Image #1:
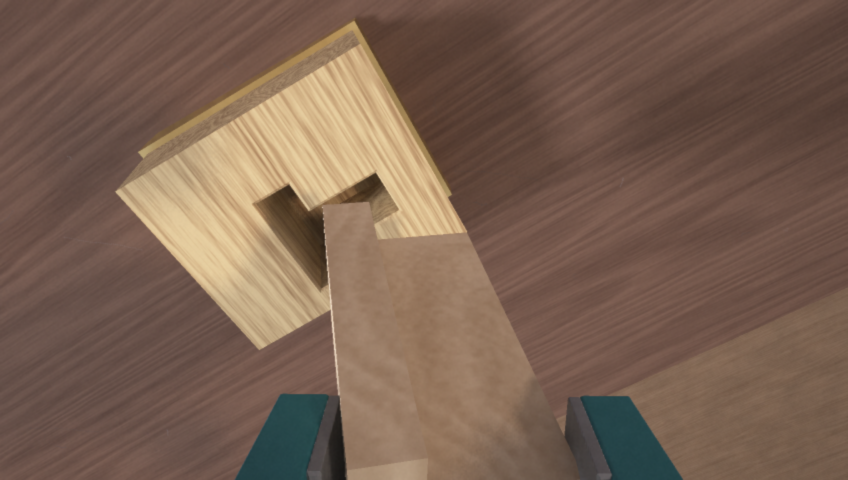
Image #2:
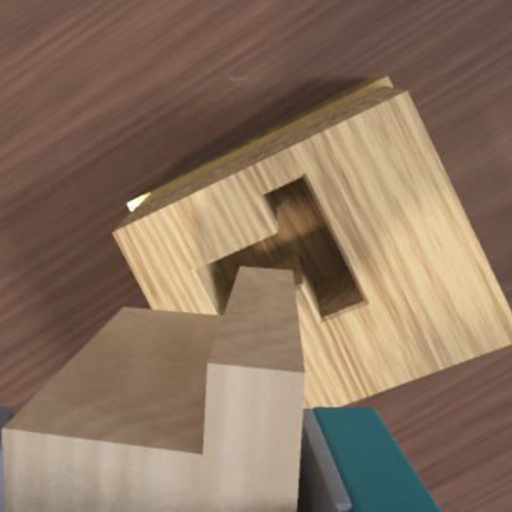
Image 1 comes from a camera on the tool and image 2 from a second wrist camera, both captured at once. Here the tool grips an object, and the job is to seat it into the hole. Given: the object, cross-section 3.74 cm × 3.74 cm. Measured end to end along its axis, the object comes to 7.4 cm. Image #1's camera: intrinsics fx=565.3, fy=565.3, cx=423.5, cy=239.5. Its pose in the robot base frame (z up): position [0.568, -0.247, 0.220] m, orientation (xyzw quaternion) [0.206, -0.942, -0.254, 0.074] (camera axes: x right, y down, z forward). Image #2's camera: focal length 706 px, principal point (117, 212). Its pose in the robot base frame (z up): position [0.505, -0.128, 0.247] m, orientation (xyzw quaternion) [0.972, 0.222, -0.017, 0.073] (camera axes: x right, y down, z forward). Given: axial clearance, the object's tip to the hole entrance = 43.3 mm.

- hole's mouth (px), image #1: (338, 221)
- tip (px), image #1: (397, 260)
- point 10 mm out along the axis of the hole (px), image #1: (340, 233)
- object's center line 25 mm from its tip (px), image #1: (414, 321)
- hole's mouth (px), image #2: (268, 268)
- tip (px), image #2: (203, 345)
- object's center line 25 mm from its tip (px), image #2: (189, 379)
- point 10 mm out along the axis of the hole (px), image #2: (268, 278)
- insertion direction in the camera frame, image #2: [0.21, -0.21, 0.96]
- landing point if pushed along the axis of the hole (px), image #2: (216, 286)
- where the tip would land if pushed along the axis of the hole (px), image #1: (380, 200)
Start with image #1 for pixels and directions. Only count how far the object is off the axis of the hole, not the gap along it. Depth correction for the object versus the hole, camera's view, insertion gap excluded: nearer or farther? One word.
farther
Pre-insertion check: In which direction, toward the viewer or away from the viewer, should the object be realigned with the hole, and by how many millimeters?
Away from the viewer, 5 mm
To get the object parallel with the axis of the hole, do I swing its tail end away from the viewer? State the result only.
no
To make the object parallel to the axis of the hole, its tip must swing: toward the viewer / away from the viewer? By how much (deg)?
away, 7°
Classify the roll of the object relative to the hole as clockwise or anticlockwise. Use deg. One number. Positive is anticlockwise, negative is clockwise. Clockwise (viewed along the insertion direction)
-29
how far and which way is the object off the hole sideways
15 mm right
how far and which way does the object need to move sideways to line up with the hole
15 mm left
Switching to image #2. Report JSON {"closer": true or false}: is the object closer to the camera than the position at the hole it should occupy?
{"closer": false}
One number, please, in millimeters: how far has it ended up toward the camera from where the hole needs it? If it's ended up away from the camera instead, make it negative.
-8 mm
